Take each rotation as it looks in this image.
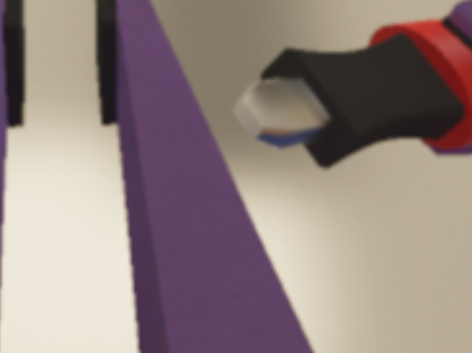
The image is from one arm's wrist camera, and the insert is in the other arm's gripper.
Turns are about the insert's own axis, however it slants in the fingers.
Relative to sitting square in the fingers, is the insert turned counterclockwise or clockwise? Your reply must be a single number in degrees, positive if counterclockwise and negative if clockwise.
-10

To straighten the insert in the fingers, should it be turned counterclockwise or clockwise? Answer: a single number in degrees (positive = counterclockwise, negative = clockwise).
10
